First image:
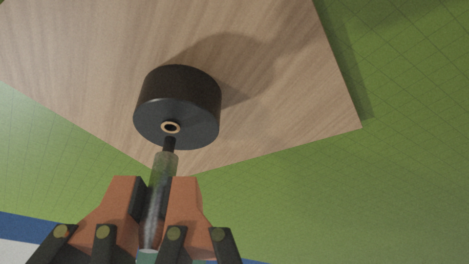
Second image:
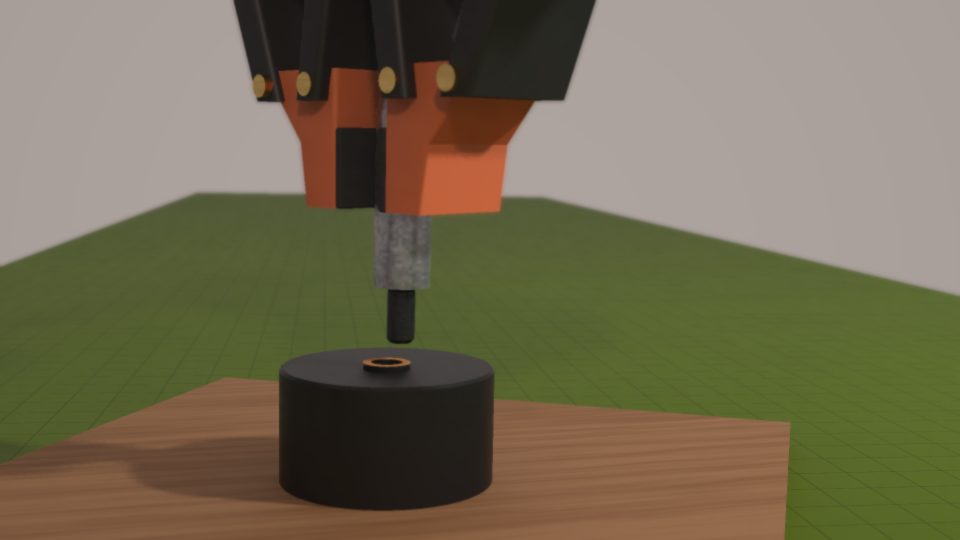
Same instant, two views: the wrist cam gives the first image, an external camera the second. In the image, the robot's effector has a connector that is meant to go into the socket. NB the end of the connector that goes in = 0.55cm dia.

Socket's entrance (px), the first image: [170, 127]
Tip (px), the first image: [170, 137]
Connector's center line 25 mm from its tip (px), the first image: [161, 185]
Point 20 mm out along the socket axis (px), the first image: [163, 164]
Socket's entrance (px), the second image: [386, 362]
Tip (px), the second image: [400, 342]
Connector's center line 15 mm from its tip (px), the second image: [402, 265]
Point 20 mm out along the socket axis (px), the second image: [387, 259]
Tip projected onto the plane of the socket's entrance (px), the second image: [400, 360]
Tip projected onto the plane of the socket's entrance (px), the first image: [171, 131]

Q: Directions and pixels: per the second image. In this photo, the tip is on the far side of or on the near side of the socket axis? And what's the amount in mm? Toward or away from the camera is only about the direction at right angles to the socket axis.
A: 2 mm to the far side

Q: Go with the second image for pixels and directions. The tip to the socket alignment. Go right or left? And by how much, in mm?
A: 3 mm left

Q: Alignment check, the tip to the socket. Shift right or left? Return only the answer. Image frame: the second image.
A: Left

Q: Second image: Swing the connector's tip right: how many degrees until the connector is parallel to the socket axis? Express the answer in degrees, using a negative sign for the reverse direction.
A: 1

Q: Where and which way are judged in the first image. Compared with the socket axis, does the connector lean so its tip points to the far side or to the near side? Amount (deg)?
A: 1° to the near side
